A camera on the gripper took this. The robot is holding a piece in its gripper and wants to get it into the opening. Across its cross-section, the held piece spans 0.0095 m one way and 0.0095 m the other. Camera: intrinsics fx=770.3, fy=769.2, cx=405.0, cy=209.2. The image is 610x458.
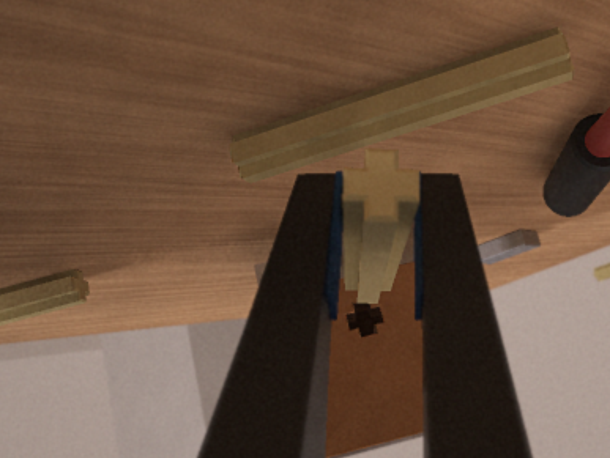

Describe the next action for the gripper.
Twist the piece 14.4° anticlockwise, as seen from its rear end. Then guide it straight in.

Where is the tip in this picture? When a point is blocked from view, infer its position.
(367, 281)

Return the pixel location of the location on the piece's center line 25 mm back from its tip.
(371, 256)

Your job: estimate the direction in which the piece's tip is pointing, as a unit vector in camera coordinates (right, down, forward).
[-0.07, 0.27, 0.96]

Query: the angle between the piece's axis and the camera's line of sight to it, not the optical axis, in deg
10.2°

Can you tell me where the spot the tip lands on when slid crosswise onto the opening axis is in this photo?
(367, 281)

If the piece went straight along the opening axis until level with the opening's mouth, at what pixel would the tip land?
(365, 318)

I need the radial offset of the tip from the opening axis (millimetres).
0.1 mm
